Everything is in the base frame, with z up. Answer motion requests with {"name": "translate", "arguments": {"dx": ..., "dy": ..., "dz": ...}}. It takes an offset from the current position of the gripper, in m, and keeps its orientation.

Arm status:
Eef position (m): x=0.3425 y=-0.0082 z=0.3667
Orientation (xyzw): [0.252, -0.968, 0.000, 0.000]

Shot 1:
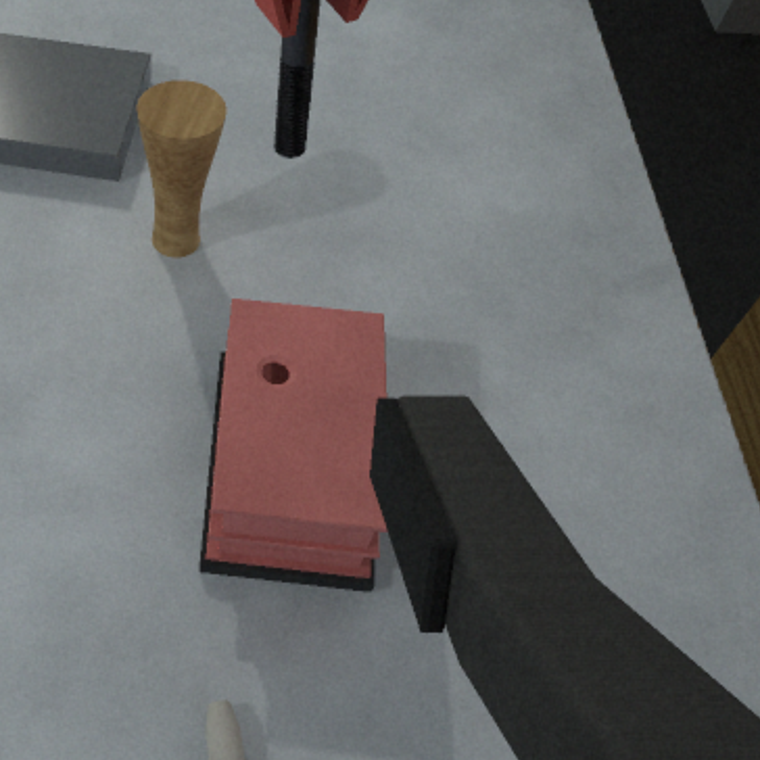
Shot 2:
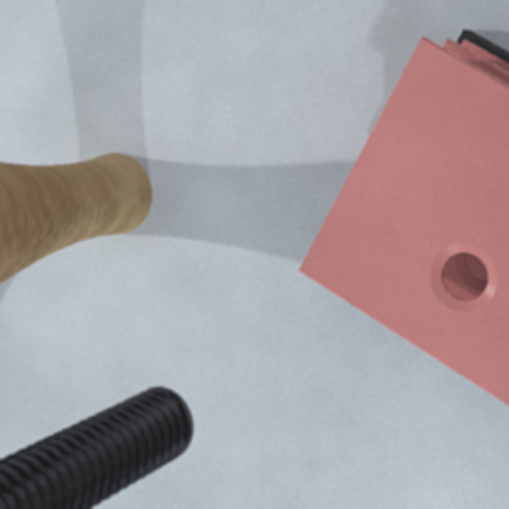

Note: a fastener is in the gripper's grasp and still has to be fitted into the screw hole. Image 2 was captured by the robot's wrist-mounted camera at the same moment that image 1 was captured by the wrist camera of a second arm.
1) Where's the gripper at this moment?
x=0.3425 y=-0.0082 z=0.3667

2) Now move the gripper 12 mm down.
{"name": "translate", "arguments": {"dx": 0.0000, "dy": 0.0000, "dz": -0.0120}}

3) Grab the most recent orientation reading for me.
[0.252, -0.968, 0.000, 0.000]
